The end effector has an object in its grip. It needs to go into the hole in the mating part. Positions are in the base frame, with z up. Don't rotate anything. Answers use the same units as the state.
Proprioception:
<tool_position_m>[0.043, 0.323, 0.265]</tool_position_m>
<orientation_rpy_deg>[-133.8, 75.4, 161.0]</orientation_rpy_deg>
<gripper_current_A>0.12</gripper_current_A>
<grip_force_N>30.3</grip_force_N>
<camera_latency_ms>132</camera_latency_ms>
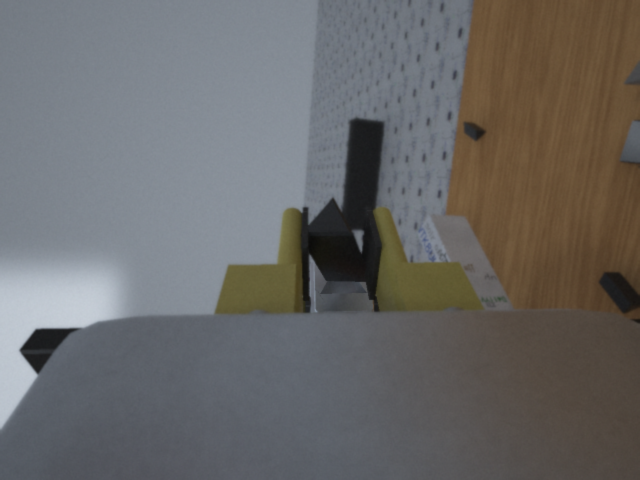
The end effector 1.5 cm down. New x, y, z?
[0.043, 0.323, 0.250]
